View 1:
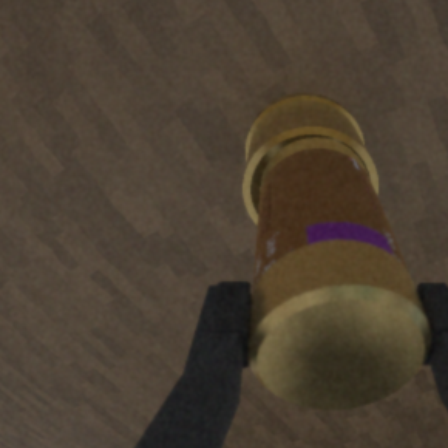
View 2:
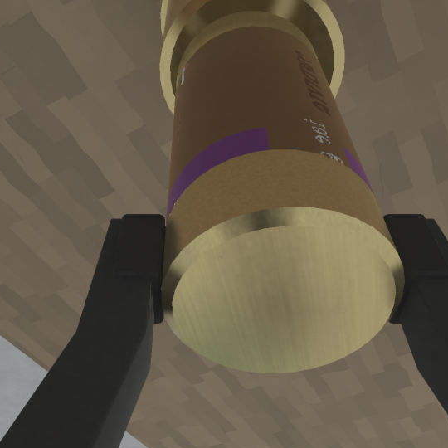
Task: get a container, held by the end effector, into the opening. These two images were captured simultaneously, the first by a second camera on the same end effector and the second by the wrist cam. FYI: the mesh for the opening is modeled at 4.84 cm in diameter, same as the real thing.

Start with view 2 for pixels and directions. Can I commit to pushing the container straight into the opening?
Yes. It's lined up and straight, so guide it straight in.

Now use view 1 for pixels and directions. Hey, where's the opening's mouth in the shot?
(311, 191)

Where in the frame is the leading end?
(314, 186)

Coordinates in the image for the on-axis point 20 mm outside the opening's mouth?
(314, 215)

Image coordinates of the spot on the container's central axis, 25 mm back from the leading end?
(319, 217)

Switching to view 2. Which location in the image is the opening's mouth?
(251, 73)

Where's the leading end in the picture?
(247, 82)

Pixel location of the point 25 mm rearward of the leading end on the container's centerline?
(253, 123)

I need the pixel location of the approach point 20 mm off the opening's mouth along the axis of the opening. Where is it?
(257, 105)

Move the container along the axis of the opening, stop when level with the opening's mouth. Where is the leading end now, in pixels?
(247, 81)

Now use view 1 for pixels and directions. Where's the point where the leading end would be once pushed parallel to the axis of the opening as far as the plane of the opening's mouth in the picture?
(314, 185)

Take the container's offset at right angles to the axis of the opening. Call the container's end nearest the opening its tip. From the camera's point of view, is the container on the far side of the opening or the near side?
The near side

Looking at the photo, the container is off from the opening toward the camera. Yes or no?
Yes
